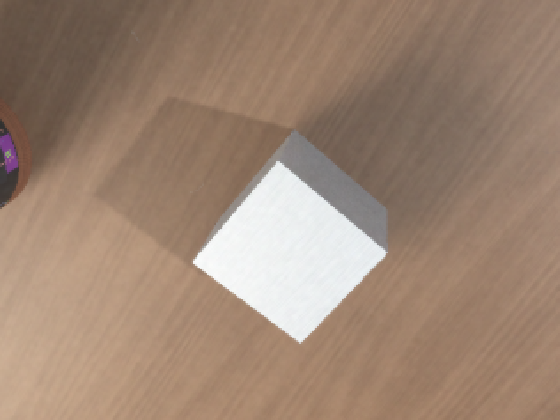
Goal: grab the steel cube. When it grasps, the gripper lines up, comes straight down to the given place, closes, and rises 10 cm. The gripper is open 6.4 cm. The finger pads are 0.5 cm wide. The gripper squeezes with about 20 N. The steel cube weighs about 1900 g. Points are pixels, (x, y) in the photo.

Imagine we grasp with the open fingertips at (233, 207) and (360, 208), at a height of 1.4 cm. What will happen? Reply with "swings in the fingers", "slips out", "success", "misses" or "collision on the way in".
collision on the way in
